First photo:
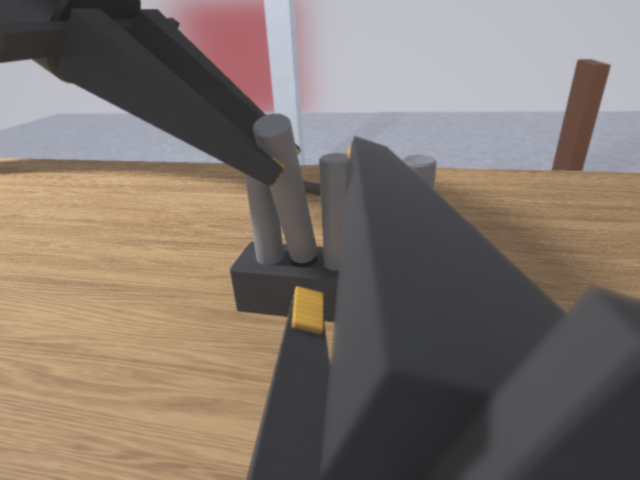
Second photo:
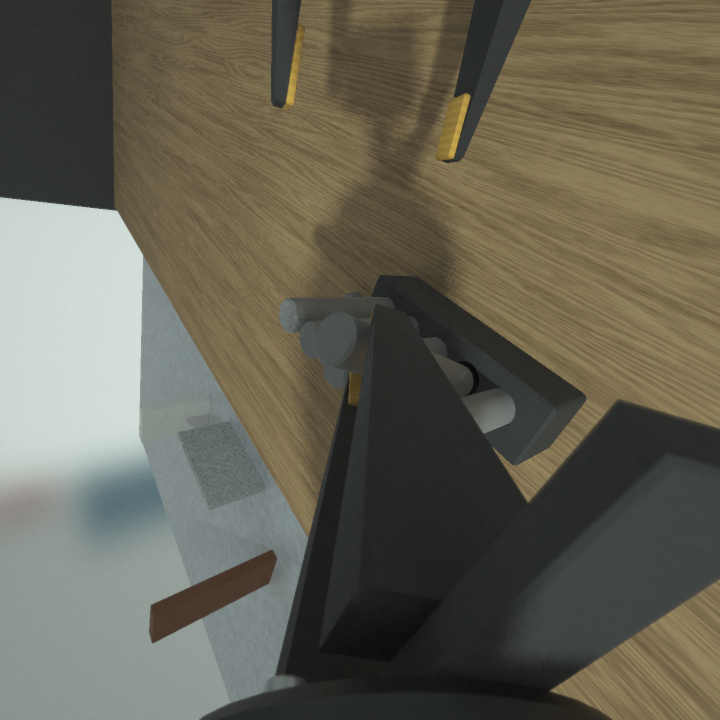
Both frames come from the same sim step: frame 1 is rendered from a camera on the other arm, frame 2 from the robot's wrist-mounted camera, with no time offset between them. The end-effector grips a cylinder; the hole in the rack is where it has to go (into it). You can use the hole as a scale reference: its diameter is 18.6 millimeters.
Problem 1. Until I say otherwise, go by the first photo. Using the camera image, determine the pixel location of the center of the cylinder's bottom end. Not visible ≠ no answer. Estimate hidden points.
(303, 252)
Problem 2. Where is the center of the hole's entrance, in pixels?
(303, 259)
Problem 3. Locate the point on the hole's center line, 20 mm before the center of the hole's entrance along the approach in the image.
(301, 232)
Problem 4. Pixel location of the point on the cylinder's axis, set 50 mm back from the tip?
(289, 196)
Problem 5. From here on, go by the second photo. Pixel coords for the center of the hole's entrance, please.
(463, 378)
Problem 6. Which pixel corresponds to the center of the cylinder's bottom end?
(457, 381)
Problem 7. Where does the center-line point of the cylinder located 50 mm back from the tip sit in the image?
(407, 364)
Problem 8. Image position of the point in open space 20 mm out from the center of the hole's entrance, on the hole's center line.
(438, 384)
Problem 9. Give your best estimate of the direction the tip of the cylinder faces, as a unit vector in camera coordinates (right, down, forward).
[0.60, 0.20, 0.77]
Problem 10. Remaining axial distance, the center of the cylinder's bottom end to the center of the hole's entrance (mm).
4.4 mm
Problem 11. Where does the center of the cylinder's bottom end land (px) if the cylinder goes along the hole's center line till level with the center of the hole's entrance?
(462, 380)
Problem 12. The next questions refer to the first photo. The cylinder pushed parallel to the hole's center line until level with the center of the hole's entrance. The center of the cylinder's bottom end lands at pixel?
(304, 258)
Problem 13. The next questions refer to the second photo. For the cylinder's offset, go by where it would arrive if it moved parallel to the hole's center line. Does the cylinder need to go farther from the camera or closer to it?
Closer to the camera, by 1.1 mm.
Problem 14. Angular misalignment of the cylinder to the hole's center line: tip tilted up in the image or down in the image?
down
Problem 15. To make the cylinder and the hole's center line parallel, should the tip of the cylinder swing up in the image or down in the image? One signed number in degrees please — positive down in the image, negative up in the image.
-14
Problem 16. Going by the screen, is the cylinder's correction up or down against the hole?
The correction is up on the screen.
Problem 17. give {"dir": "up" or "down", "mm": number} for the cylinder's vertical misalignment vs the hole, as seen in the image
{"dir": "down", "mm": 1.0}
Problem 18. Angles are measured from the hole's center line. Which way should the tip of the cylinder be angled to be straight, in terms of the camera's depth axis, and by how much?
Toward the camera, 16°
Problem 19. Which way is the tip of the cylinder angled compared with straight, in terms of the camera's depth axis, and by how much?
Away from the camera, 16°
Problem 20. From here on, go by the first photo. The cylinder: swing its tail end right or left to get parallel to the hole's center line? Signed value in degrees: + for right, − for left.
6
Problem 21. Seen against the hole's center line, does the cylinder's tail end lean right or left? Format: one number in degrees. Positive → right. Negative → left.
-6
